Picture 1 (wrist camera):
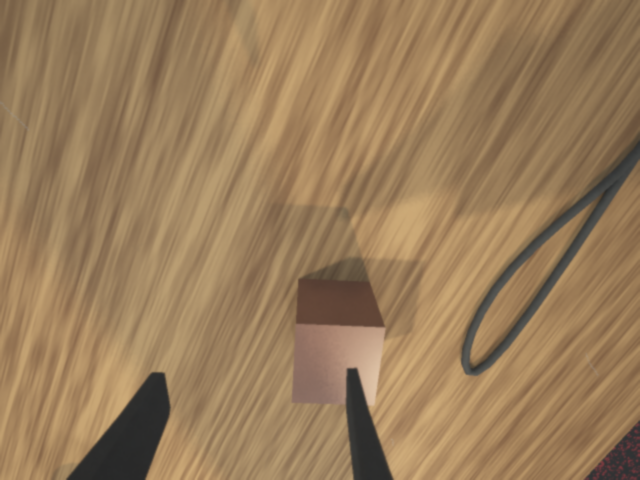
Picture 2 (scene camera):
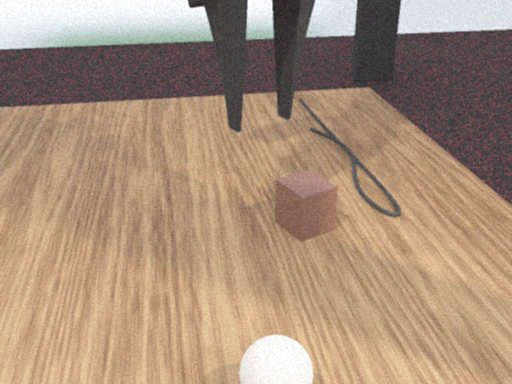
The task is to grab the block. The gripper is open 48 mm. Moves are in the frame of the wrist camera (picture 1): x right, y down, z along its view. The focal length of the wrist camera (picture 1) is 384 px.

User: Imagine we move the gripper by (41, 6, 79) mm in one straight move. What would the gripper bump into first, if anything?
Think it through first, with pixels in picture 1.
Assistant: Path of the gripper's tip: (257, 388) to (370, 337)
Height above the table: 92 mm to 21 mm
After 66 mm, a finger hits the block at (293, 366).
Answer: The block

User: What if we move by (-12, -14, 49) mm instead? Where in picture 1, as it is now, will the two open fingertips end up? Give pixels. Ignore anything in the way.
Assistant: (187, 307) and (308, 305)

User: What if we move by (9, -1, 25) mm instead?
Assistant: (224, 358) and (367, 355)

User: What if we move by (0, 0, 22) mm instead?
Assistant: (194, 363) and (341, 360)

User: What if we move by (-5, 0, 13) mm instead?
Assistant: (166, 374) and (325, 370)
